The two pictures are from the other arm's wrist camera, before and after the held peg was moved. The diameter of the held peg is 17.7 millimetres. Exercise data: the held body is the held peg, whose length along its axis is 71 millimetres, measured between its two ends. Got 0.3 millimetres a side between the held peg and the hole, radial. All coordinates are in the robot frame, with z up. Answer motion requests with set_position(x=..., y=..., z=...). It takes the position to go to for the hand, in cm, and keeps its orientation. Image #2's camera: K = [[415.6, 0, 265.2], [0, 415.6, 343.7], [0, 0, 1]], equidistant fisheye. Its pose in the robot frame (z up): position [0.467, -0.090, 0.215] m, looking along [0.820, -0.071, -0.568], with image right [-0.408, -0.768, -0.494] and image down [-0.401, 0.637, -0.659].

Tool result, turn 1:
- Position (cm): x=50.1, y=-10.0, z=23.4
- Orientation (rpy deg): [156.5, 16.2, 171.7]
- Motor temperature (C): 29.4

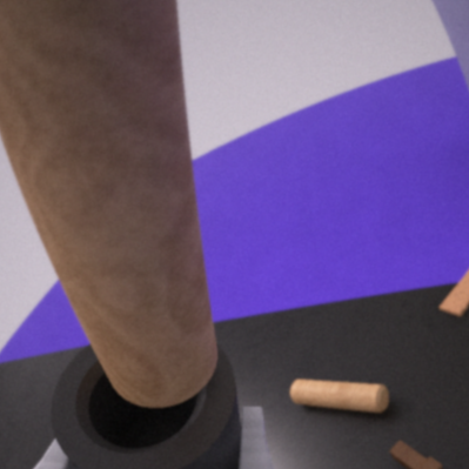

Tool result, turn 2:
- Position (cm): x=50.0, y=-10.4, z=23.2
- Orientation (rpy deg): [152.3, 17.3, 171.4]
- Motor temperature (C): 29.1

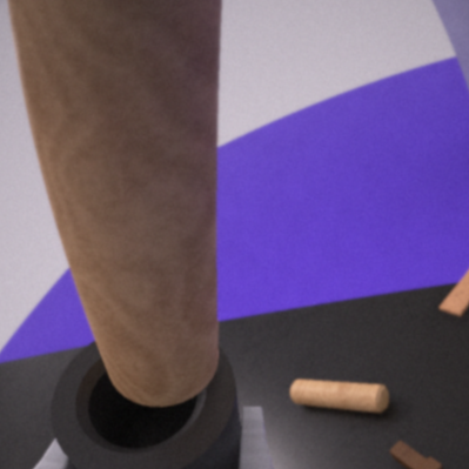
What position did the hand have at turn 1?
x=50.1, y=-10.0, z=23.4
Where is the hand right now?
x=50.0, y=-10.4, z=23.2
